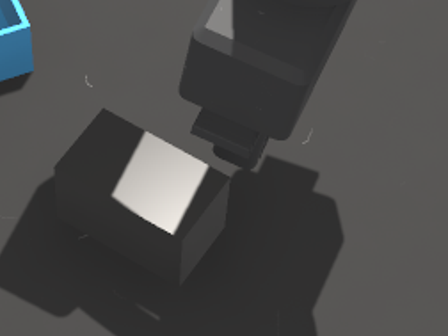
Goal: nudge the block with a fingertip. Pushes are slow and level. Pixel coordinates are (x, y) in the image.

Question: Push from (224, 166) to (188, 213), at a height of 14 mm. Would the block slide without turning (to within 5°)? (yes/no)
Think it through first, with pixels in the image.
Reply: In the image, it goes mostly down.
The center of mass is at (141, 197). Projected to the push's height, it's at (141, 205).
The push's line passes right of the center of mass.
Pushing down, right of the center of mass, turns it clockwise.
Answer: no
